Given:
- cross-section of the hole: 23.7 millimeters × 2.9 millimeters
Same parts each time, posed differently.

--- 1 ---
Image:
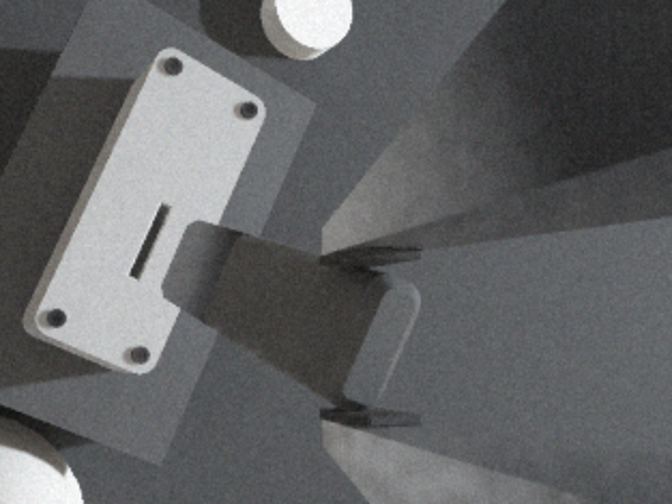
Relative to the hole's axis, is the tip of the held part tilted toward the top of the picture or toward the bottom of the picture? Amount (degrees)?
up, 11 deg

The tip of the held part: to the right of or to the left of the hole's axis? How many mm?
left, 0.6 mm

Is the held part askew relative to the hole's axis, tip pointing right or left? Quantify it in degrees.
left, 1 deg

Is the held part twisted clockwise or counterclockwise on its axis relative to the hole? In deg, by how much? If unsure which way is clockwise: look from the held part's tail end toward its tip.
counterclockwise, 3 deg

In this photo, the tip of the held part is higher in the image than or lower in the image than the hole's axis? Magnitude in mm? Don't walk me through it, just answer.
lower, 7.0 mm
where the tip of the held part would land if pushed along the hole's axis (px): (147, 264)

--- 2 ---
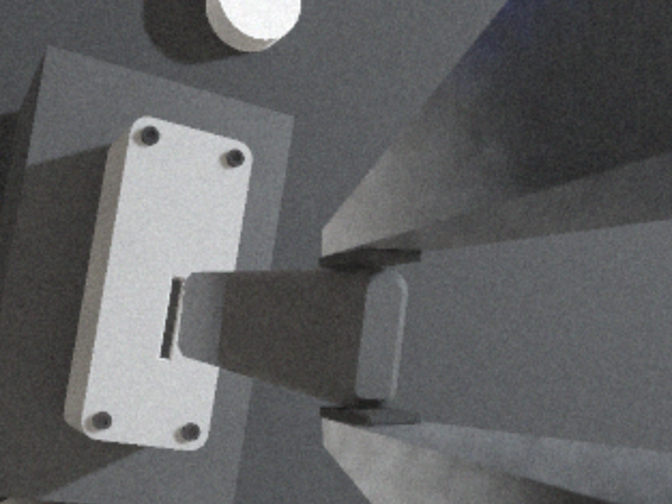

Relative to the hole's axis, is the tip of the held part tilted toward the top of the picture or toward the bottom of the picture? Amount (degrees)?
up, 3 deg

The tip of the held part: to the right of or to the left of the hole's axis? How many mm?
left, 2.8 mm

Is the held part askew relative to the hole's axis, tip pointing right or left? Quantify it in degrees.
right, 1 deg

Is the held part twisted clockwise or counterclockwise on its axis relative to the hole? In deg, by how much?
counterclockwise, 4 deg

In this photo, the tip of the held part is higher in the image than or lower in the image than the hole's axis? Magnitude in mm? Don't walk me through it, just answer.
higher, 0.9 mm
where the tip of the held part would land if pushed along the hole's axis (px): (161, 315)
